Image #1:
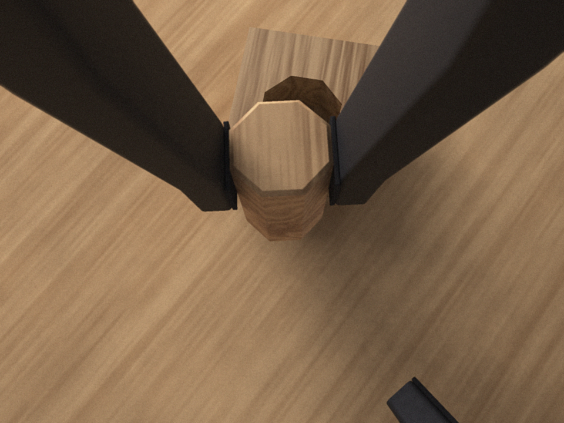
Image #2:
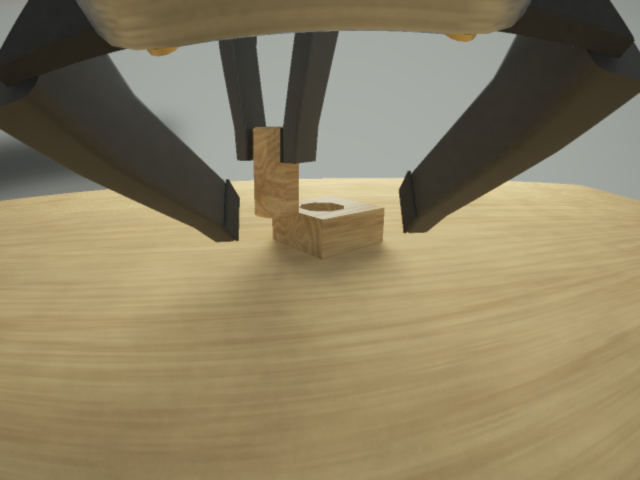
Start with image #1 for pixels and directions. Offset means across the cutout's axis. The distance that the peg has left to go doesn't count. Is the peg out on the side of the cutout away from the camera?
No
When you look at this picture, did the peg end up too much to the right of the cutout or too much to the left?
left
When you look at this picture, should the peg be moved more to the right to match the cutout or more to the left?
right
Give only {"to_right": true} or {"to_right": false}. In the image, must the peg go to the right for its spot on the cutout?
{"to_right": true}
